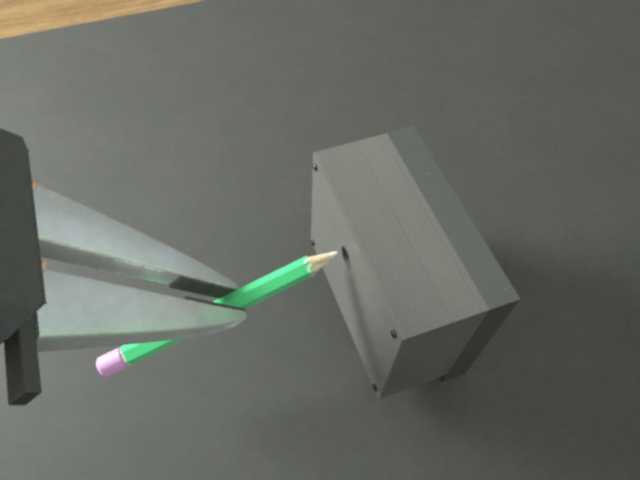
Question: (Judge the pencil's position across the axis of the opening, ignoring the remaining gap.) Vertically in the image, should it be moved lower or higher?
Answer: Lower
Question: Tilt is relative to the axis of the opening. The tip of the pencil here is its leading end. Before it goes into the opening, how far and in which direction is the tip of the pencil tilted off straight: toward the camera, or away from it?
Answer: 8° toward the camera
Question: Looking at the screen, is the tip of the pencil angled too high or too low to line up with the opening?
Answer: Too high
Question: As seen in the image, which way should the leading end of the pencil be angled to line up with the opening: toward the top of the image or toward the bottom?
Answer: bottom
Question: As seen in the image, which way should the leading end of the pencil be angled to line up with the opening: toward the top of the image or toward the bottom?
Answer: bottom
